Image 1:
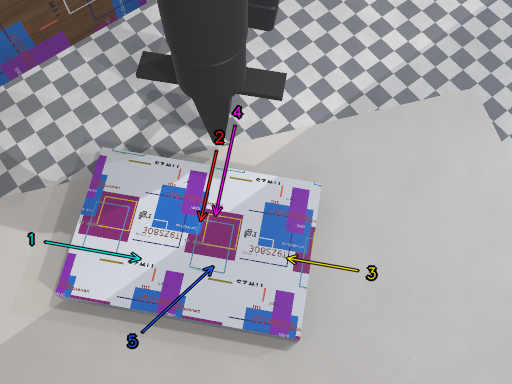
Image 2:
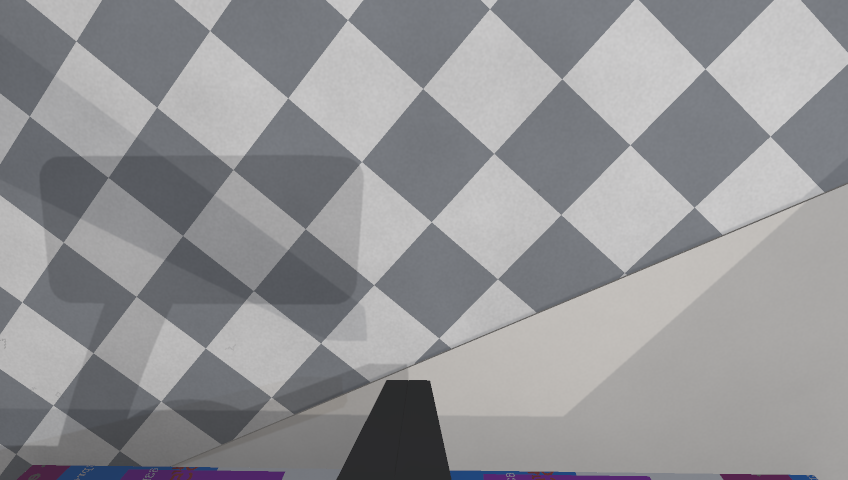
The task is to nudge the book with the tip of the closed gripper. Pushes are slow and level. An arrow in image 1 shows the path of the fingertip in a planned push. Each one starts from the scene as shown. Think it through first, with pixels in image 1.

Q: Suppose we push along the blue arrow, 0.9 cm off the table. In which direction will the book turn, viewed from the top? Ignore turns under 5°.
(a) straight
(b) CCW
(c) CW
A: Center of mass: (195, 240)
Path: (142, 332) to (212, 267)
Looking along the push, its line passes 3.0 cm right of the center of mass.
Pushing on the right turns it counterclockwise.
Answer: b

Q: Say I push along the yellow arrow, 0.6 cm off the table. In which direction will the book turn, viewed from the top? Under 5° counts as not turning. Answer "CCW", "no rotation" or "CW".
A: Center of mass: (195, 240)
Path: (357, 270) to (287, 258)
The line of the push goes through the center of mass.
That leaves almost no lever to turn it.
Answer: no rotation

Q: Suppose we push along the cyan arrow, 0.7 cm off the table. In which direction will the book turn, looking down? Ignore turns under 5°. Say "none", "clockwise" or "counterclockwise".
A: Center of mass: (195, 240)
Path: (45, 241) to (139, 258)
Looking along the push, its line passes 2.5 cm right of the center of mass.
Pushing on the right turns it counterclockwise.
Answer: counterclockwise
